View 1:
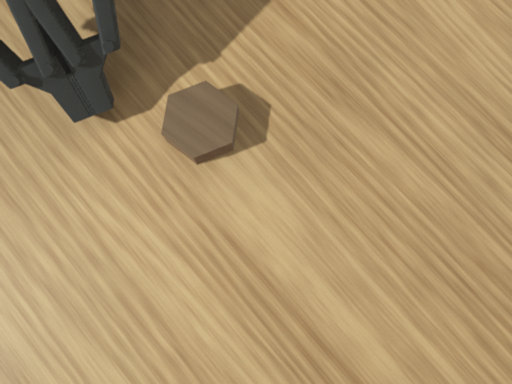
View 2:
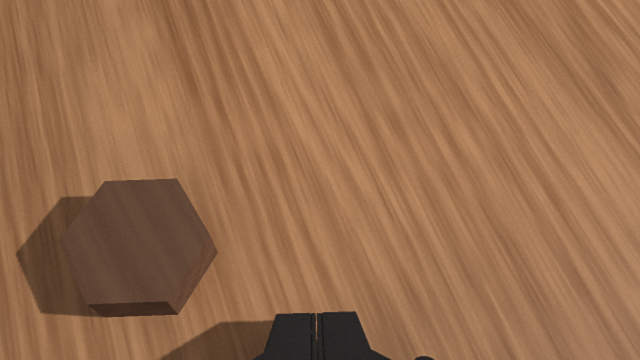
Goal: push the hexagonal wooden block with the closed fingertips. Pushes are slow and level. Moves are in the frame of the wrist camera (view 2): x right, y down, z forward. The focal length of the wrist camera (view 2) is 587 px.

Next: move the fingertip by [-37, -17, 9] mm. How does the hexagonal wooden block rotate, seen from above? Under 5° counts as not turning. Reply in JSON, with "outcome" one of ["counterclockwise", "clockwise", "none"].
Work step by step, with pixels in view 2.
The push goes from [316, 339] to [176, 264].
In view 2, it goes mostly left.
The center of mass is at [141, 247].
The push's line passes through the center of mass.
Pushing left, through the center of mass, slides it with almost no turn.
Answer: {"outcome": "none"}
